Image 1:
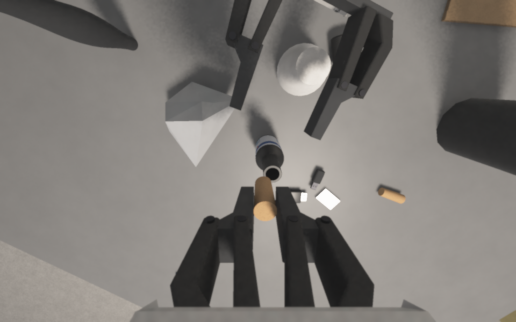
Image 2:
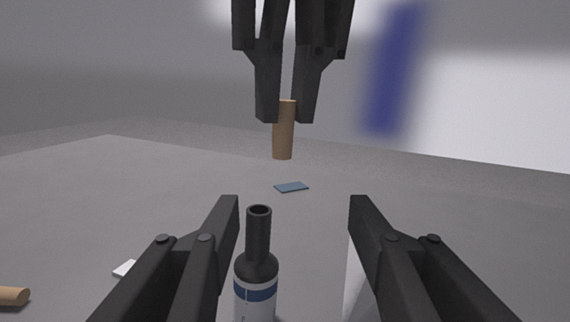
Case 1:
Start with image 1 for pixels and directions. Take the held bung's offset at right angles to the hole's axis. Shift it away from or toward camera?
Away
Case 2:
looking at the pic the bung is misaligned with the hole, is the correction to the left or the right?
to the right
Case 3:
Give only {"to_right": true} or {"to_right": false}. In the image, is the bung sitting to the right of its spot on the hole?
{"to_right": false}
